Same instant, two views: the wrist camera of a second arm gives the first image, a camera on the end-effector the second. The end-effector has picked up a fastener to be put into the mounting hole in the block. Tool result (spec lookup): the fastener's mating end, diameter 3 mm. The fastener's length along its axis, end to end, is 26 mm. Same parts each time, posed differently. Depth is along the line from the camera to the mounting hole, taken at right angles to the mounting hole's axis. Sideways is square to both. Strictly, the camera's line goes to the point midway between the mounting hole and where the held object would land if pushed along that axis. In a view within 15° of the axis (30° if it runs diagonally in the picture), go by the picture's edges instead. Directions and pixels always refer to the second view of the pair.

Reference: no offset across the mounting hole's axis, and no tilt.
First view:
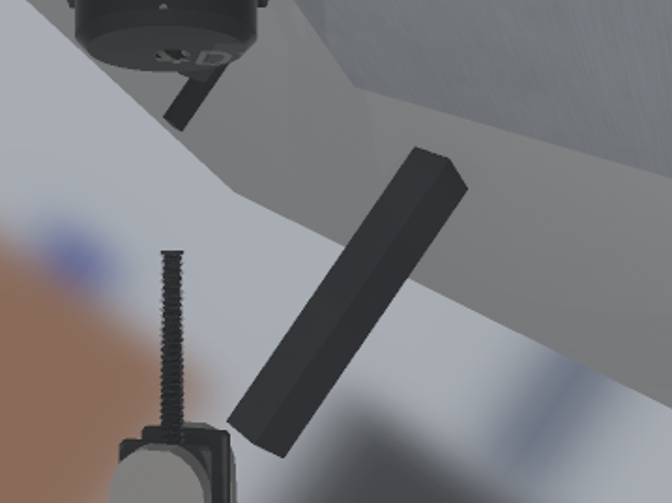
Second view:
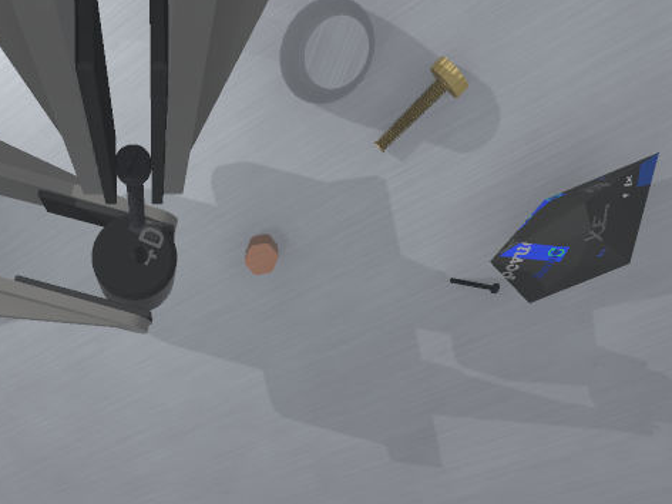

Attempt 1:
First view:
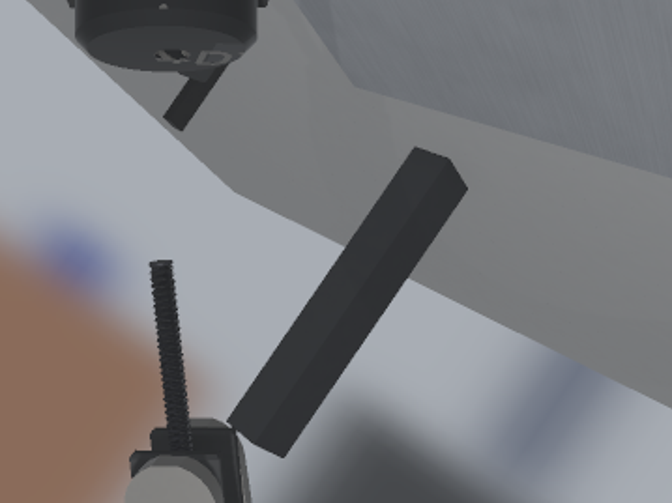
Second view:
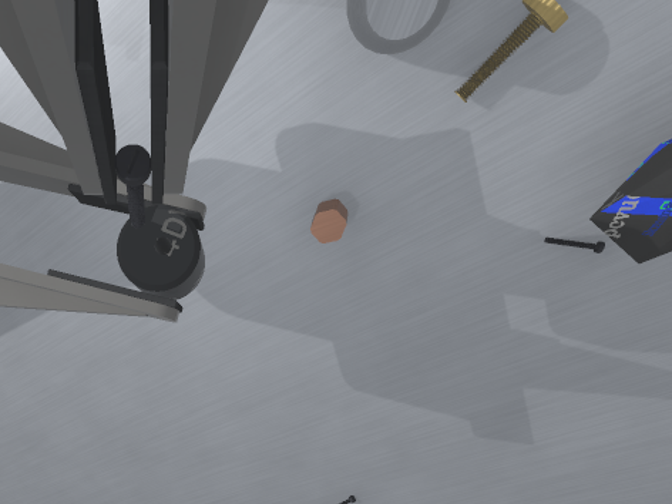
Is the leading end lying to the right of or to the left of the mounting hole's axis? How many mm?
left, 2.0 mm
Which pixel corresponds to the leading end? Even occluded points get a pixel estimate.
[137, 221]

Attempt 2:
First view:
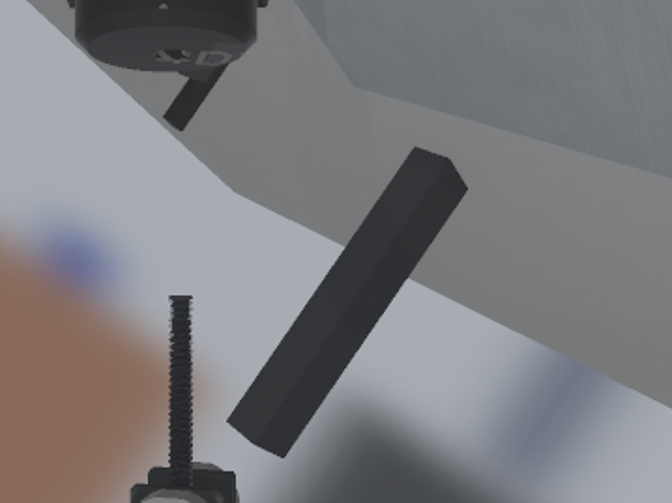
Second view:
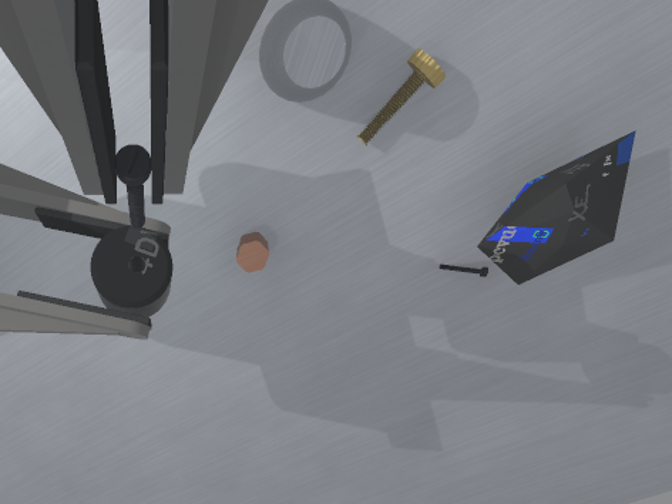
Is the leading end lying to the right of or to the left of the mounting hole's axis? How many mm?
right, 1.0 mm
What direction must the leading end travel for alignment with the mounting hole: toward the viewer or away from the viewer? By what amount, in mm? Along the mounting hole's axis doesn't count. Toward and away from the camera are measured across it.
toward, 0.8 mm
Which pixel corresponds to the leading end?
[137, 221]

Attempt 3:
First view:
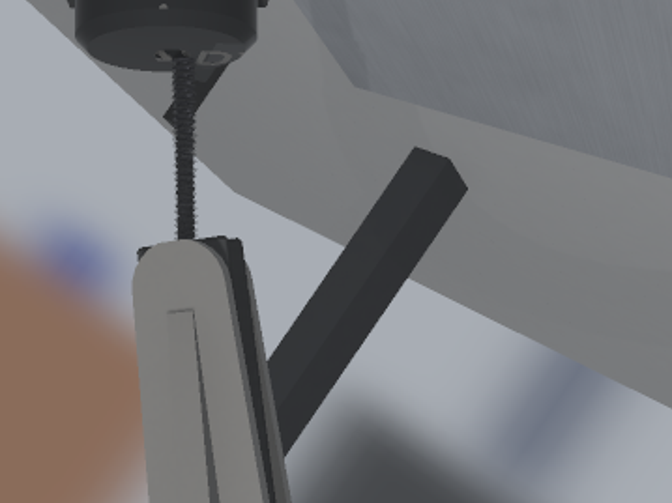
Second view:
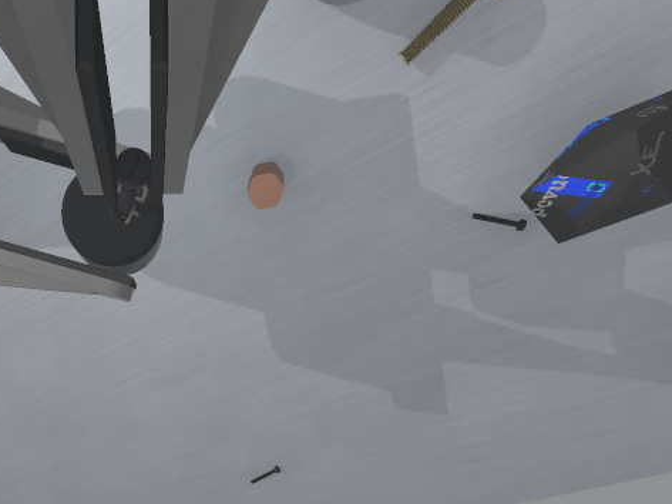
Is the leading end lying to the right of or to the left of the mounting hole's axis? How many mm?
right, 1.2 mm
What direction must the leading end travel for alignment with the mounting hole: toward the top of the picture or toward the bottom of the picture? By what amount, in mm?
down, 1.0 mm
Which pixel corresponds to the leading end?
[125, 205]
